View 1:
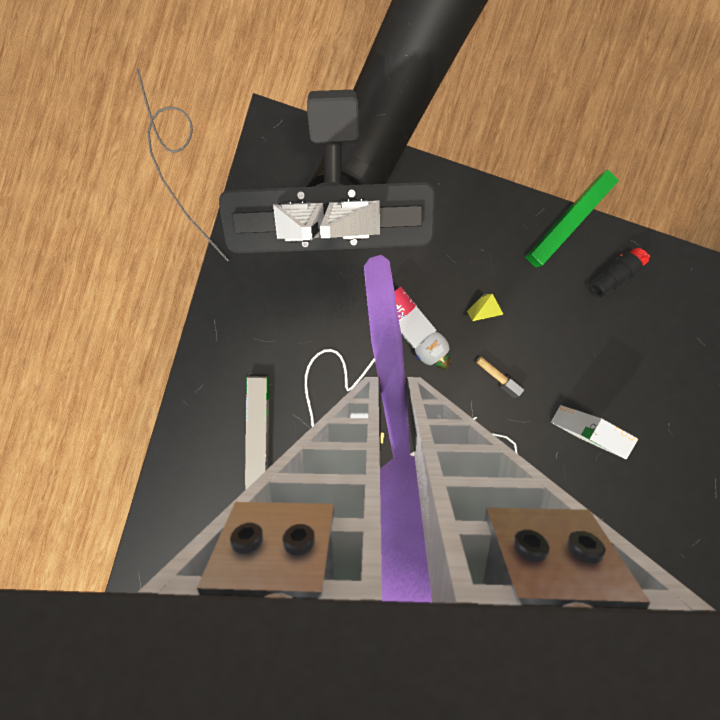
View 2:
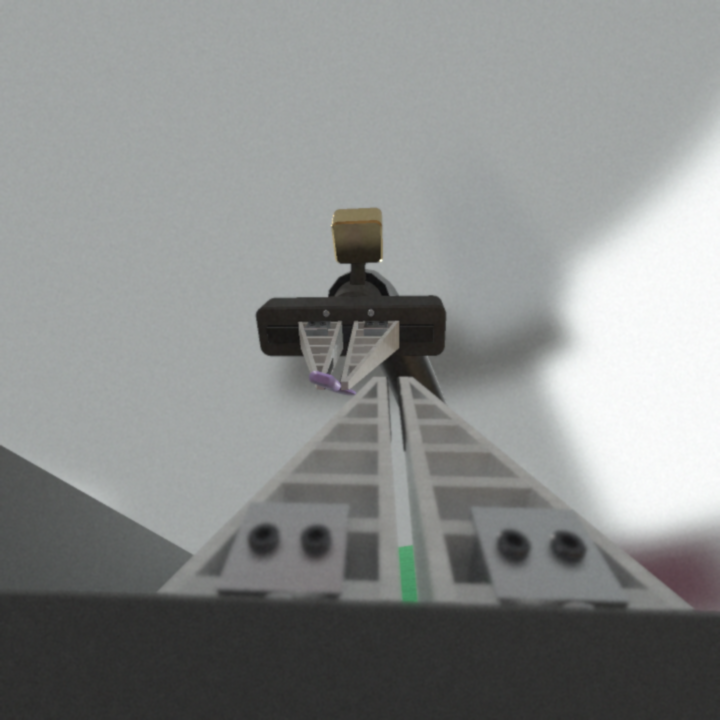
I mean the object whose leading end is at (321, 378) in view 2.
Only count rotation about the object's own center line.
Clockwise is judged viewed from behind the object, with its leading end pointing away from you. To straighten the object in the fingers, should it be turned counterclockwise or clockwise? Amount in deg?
16° clockwise
